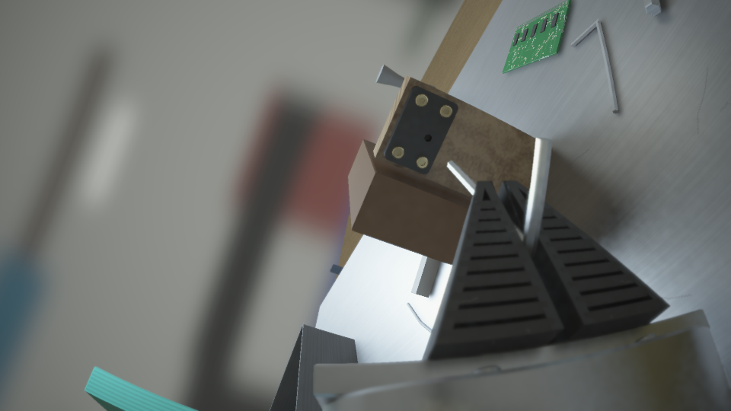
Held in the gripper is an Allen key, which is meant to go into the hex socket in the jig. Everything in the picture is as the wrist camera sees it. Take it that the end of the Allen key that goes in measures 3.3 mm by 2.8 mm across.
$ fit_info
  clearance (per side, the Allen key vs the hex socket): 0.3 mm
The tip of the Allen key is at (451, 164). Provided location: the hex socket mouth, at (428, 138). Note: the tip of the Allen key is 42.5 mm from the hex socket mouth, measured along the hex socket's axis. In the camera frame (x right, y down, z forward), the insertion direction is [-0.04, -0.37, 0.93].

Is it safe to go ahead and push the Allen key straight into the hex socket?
No. Twist the Allen key 23 degrees clockwise, as seen from its tail end. Shift the Allen key 0.6 mm left and 1.3 mm toward the top of the picture. Then slide it straight in.
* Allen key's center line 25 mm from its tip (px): (470, 185)
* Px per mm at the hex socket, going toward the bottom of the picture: 2.0
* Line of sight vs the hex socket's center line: 16 degrees
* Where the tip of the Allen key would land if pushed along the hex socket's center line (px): (429, 140)
